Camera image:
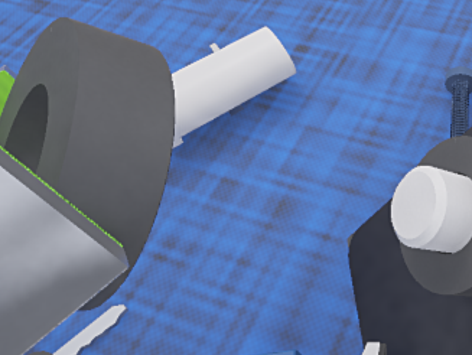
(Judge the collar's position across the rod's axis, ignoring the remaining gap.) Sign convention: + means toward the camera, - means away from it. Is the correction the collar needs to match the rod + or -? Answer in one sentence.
The correction is -.
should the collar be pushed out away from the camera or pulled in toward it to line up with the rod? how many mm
pushed out away from the camera, 4.1 mm
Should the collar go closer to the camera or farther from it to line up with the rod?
Farther
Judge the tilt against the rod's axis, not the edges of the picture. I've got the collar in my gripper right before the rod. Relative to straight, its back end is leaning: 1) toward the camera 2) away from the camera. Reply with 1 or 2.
1
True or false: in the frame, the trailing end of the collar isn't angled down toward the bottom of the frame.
False
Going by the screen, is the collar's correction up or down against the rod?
The correction is up on the screen.
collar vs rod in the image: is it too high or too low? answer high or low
low
